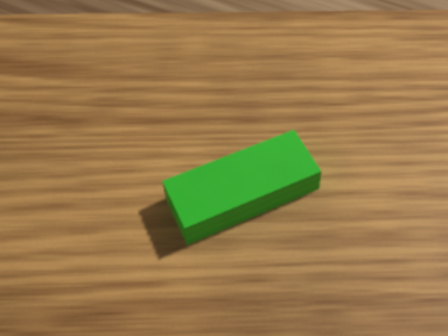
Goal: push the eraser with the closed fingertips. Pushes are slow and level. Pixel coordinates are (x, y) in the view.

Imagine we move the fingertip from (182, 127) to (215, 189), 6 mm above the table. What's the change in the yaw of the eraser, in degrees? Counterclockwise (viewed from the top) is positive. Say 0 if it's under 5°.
35
